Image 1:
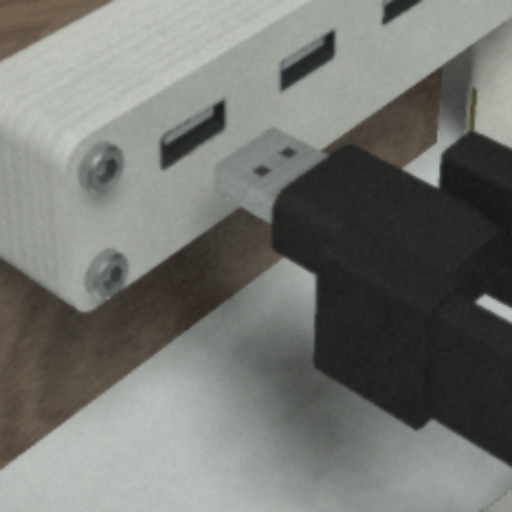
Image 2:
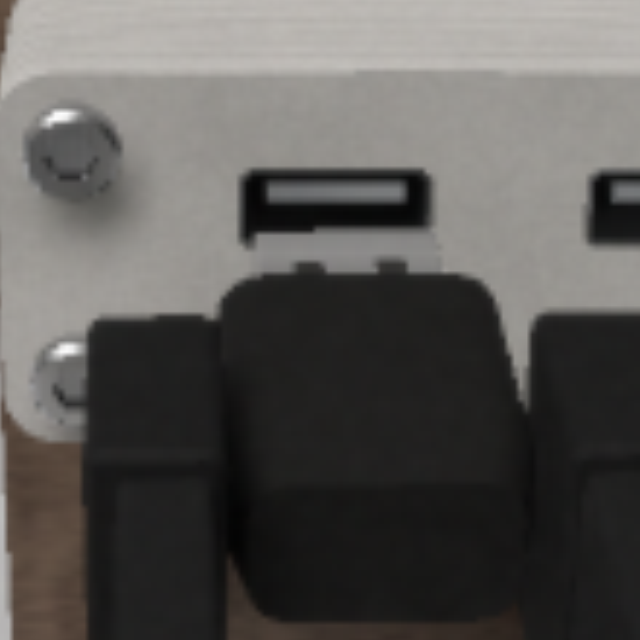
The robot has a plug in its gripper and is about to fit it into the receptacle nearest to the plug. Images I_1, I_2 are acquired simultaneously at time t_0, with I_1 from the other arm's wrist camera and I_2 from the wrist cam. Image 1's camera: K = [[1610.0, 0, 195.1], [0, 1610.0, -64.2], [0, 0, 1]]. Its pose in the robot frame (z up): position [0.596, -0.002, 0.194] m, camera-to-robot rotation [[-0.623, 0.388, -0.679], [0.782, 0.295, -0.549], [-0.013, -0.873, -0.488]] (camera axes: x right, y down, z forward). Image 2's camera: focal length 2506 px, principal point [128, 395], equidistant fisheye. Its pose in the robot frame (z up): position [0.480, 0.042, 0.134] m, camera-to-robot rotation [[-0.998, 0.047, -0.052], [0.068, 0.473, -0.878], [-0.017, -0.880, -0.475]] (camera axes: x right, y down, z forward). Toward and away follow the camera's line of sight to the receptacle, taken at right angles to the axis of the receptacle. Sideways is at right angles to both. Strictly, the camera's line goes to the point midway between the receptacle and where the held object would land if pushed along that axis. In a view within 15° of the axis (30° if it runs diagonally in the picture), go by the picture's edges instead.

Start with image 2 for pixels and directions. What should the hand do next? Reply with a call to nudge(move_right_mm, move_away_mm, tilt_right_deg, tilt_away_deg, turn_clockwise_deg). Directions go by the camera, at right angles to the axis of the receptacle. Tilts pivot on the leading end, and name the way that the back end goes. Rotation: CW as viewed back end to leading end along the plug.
nudge(-0.1, 0.3, 0, 0, 0)
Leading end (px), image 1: [242, 157]
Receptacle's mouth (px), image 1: [194, 133]
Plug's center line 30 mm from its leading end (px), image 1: [424, 257]
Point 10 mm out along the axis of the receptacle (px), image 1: [248, 162]
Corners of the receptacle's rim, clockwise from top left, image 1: [161, 138], [225, 97], [225, 128], [162, 169]
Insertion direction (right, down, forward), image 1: [-0.73, -0.33, 0.60]
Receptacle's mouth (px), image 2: [335, 209]
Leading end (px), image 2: [343, 260]
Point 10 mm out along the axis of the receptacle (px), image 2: [344, 271]
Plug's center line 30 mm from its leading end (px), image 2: [377, 490]
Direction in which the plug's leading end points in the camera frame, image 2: [0.01, -0.48, 0.88]
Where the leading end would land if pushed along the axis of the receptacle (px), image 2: [335, 204]
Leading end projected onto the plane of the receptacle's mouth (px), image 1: [194, 131]
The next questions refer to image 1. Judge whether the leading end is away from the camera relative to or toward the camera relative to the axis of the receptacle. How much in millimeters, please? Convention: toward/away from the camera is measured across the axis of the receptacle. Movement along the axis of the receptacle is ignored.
Toward, 0.2 mm
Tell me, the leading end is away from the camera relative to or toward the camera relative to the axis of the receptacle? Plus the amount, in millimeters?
Toward, 0.2 mm
